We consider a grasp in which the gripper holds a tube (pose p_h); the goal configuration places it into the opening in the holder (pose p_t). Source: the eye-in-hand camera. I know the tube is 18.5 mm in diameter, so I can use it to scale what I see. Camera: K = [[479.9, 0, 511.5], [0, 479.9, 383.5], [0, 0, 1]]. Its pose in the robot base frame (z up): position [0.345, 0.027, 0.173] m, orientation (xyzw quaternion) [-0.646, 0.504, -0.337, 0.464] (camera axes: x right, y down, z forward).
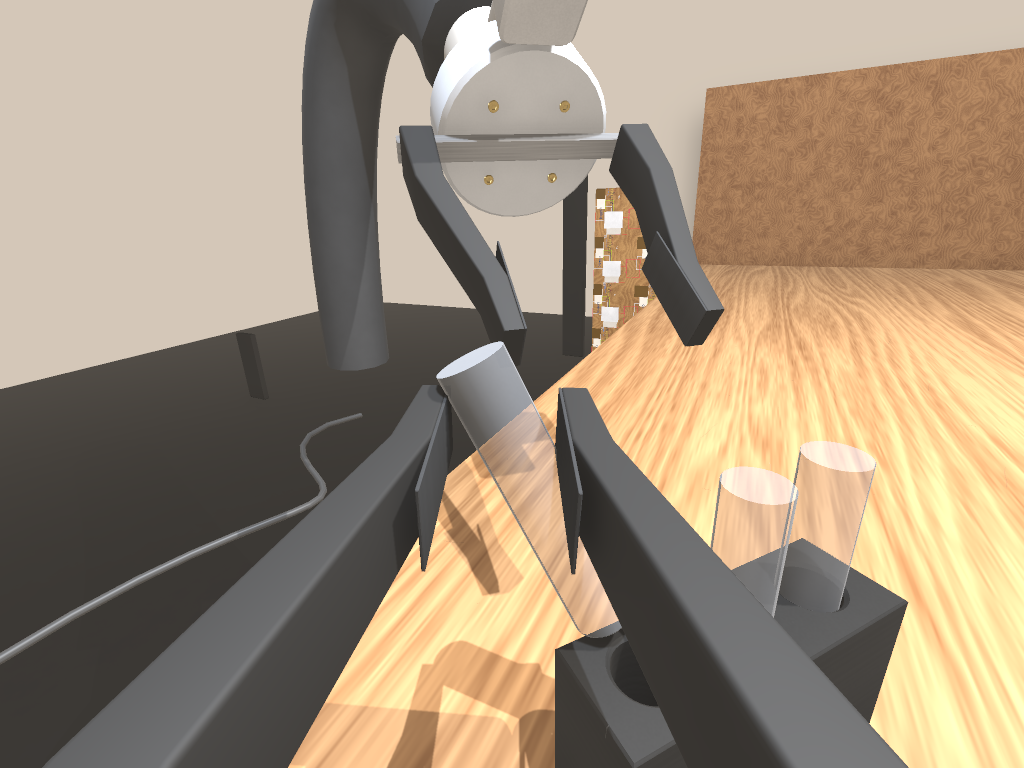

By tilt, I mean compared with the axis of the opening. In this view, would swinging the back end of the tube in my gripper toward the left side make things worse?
Yes
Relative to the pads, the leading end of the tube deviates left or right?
Right
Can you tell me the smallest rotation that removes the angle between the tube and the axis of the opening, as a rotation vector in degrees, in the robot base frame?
[24, 4, 0]
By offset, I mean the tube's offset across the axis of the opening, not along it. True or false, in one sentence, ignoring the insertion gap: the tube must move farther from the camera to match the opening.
False, it must not move farther from the camera.
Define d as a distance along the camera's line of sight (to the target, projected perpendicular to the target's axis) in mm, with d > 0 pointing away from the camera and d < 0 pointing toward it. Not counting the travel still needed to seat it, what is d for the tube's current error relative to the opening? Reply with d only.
11.3
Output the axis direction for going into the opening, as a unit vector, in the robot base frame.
[0.00, 0.00, -1.00]
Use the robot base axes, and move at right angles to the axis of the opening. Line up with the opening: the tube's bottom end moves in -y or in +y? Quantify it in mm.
-y, 12.7 mm
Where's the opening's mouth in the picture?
(647, 666)
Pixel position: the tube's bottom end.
(604, 612)
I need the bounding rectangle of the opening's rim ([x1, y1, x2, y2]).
[609, 635, 687, 702]
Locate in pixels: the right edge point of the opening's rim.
(687, 675)
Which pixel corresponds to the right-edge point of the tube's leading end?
(631, 609)
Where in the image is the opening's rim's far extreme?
(648, 636)
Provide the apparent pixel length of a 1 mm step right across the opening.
3.9
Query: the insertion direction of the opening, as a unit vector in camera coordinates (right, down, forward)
[0.03, 0.94, 0.34]
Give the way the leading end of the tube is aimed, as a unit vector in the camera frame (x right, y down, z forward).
[0.44, 0.86, 0.27]
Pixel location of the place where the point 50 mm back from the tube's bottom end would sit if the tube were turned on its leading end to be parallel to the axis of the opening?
(610, 462)
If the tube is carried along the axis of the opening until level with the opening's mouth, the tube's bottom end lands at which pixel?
(603, 624)
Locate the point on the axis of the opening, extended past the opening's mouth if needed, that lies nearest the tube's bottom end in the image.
(649, 654)
